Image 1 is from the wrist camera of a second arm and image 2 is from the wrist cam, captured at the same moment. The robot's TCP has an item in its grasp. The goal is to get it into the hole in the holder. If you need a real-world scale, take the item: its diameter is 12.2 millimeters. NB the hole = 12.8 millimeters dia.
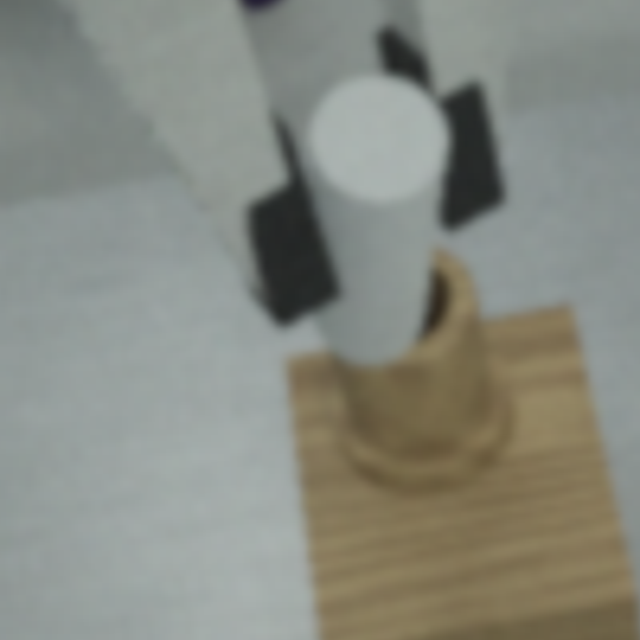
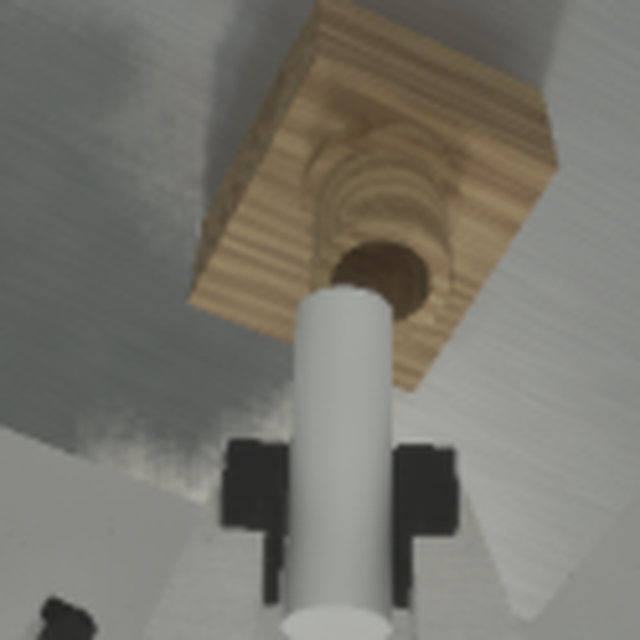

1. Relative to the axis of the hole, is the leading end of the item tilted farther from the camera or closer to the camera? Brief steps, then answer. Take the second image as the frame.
Leading end at (344, 315)
30 mm back along its center line: (339, 529)
If it were straight, that would be at (339, 472)
The difference has a component of 67.2 px farther from the camera
At about 6.57 px/mm, that's 67.2 / 6.57 = 10.2 mm
Its tail end leans asin(10.2 / 30) = 20° that way, so its leading end points closer to the camera
Answer: closer
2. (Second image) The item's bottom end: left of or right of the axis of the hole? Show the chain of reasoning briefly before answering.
Leading end at (344, 315), hole at (381, 283)
Gap along the axis ≈ 3.9 mm
Pushed straight in, it lands at (345, 298)
Its miss has a component of 35.9 px left
Scale that way ≈ 7.86 px/mm
Offset = 35.9 / 7.86 = 4.6 mm
Answer: left
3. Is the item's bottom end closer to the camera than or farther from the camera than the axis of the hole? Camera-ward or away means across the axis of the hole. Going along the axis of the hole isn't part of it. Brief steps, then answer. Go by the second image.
The second image: leading end at (344, 315), hole at (381, 283)
The first image: leading end at (368, 312), hole at (396, 300)
Let g be the gap along the axis, d the offset away from the second image's camera, and s the offset to the right in the second image
s ≈ -4.6 mm
In the second image it looks 4.0 mm out along the axis: 0.56 g + 0.83 d + 0.02 s = 4.0
In the first image it looks -0.5 mm out along the axis: 0.63 g - 0.72 d + 0.29 s = -0.5
Solving: g = 3.9 mm, d = 2.3 mm
Answer: farther
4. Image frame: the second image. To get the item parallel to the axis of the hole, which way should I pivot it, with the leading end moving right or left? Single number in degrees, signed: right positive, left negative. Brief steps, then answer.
Leading end at (344, 315)
30 mm back along its center line: (339, 529)
If it were straight, that would be at (339, 472)
The difference has a component of 0.7 px left
At about 8.93 px/mm, that's 0.7 / 8.93 = 0.1 mm
Its tail end leans asin(0.1 / 30) = 0° that way
Answer: 0
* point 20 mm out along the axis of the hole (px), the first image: (367, 181)
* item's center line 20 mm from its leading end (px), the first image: (373, 239)
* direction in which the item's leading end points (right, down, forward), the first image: [-0.13, 0.24, 0.96]
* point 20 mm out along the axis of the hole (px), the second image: (381, 379)
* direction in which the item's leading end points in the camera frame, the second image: [0.03, -0.78, 0.62]
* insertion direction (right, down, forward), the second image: [0.03, -0.52, 0.85]
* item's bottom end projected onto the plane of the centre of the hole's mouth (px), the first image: (374, 334)
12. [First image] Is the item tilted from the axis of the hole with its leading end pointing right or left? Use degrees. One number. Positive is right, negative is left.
-7
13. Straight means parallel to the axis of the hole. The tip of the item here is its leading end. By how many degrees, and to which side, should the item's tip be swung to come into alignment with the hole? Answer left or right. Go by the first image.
7 degrees, right
